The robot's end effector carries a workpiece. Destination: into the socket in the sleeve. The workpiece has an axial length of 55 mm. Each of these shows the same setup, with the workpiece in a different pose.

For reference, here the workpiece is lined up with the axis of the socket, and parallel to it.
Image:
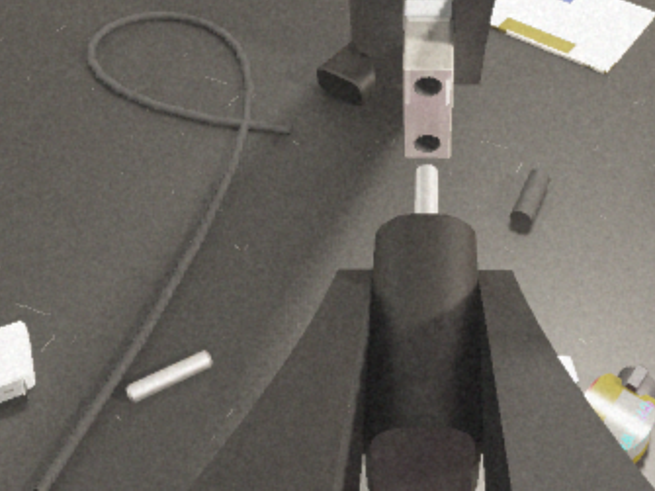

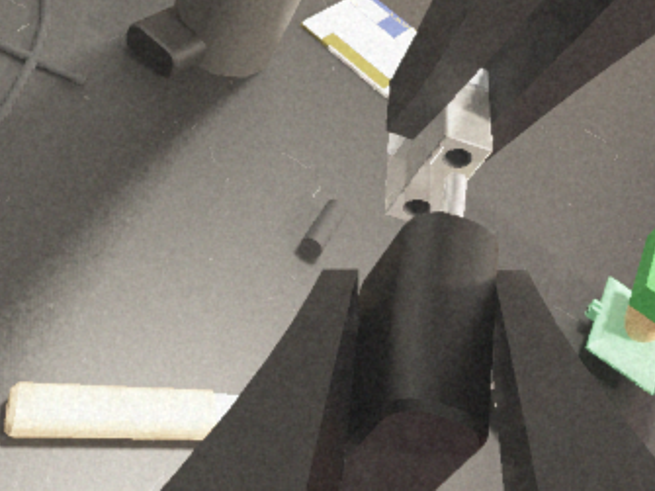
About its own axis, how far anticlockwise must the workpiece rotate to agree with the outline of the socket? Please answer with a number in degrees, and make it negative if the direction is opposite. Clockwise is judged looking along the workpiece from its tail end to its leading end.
-2

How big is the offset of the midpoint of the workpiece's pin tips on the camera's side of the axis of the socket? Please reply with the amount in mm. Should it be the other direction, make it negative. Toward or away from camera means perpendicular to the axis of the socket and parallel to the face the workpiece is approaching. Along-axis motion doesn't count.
0.0

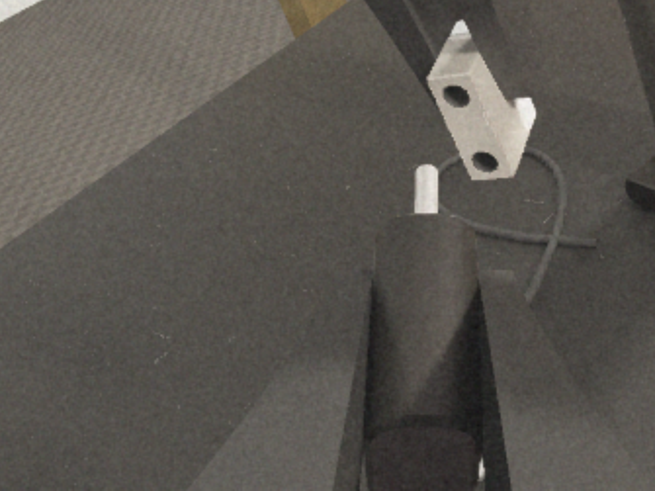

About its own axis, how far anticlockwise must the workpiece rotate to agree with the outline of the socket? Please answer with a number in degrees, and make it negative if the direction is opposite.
24

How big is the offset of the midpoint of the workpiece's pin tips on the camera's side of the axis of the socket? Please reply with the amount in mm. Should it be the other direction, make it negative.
-2.5

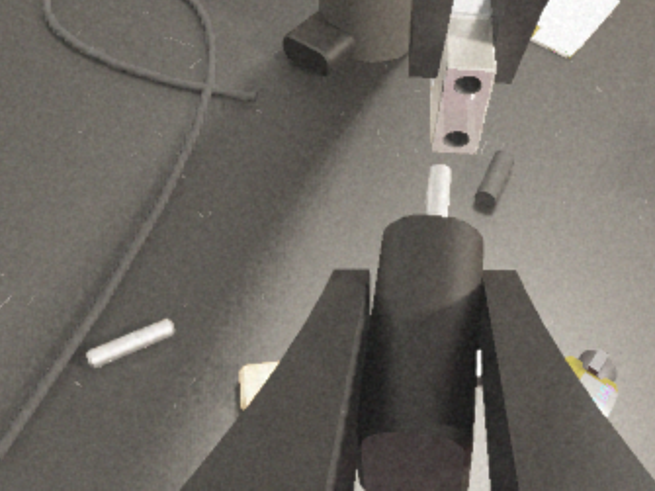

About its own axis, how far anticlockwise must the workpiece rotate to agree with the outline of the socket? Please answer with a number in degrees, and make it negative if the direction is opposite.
-6

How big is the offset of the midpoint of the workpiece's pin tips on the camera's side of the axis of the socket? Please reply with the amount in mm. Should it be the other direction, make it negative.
1.7

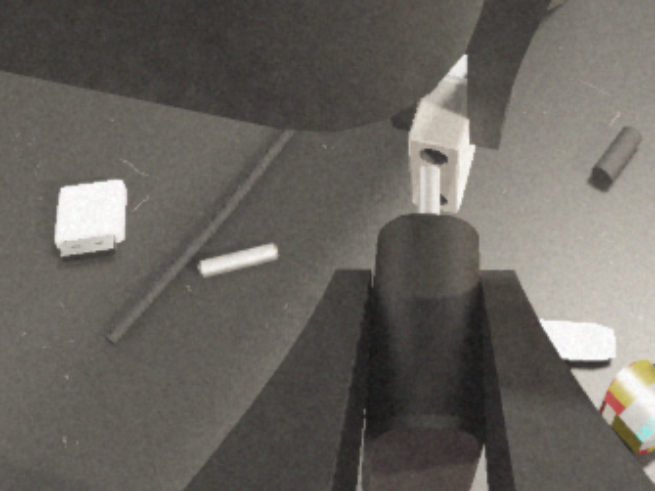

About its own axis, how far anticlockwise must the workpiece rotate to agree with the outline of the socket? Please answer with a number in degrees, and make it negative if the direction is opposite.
5

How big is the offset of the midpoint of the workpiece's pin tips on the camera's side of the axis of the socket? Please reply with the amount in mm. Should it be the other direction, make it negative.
6.3

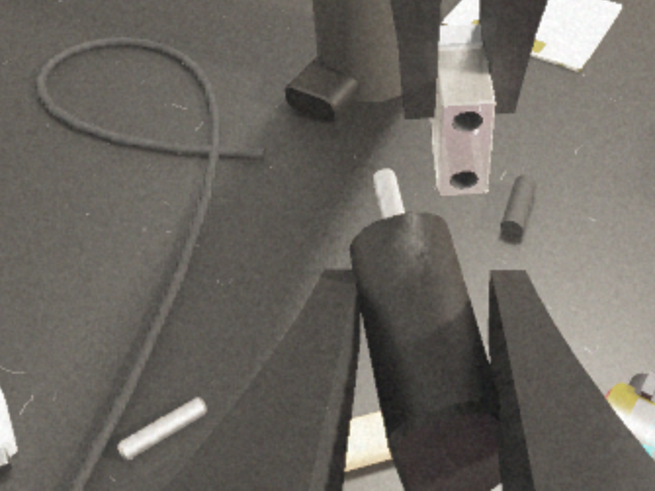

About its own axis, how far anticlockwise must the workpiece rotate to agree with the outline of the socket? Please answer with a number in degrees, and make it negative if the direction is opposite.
-8

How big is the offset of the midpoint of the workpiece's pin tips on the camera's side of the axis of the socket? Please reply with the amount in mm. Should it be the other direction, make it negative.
-5.0

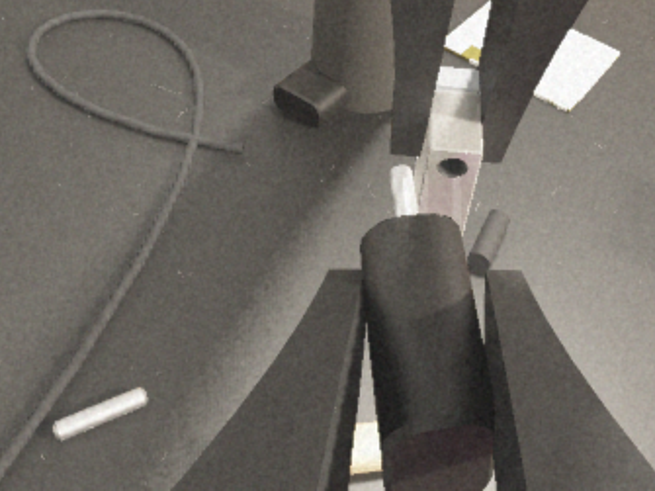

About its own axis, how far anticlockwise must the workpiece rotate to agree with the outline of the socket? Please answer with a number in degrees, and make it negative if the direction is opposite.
-6

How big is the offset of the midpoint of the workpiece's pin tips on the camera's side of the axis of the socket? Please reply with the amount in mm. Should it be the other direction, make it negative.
0.7

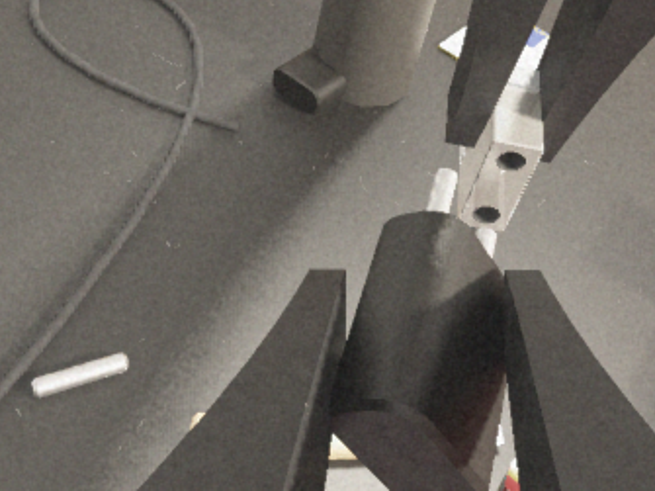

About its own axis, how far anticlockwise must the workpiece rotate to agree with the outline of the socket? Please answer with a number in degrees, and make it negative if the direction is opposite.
-41

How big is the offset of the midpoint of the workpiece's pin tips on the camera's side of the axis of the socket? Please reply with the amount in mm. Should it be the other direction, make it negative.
2.4
